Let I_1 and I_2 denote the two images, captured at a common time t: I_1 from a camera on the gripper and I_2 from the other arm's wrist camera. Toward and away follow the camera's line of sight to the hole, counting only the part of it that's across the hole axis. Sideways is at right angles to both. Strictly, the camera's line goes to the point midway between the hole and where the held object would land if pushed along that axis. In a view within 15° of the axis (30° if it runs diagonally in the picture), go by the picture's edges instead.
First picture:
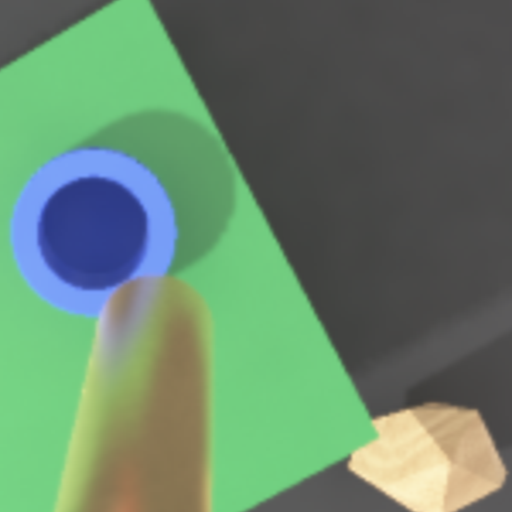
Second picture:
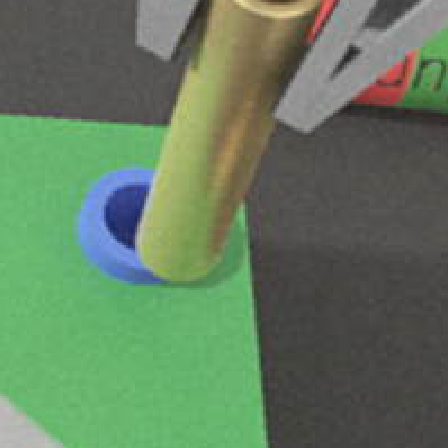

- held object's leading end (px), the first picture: (155, 330)
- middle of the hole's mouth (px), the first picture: (93, 234)
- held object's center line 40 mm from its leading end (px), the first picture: (137, 484)
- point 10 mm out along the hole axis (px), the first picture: (92, 243)
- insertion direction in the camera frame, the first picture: [0.00, -0.29, 0.96]
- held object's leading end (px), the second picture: (178, 243)
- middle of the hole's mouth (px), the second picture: (143, 217)
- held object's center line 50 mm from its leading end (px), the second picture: (232, 93)
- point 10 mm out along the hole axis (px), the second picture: (160, 186)
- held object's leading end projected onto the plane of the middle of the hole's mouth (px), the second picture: (157, 280)
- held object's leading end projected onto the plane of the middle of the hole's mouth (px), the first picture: (153, 312)
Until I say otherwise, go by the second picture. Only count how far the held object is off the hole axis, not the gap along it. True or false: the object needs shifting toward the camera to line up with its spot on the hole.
False
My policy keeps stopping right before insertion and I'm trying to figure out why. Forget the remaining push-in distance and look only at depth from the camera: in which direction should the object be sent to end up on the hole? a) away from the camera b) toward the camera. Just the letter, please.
a
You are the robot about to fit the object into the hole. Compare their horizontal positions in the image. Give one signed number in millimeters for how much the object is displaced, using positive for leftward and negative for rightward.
-6 mm
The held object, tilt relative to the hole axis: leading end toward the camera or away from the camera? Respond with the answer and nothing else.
away
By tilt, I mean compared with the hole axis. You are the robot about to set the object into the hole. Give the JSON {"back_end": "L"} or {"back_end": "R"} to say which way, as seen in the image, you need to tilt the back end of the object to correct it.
{"back_end": "R"}
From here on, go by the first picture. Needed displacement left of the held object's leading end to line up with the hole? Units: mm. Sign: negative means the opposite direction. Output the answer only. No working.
+7
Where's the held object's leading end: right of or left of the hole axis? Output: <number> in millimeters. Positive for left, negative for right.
-7
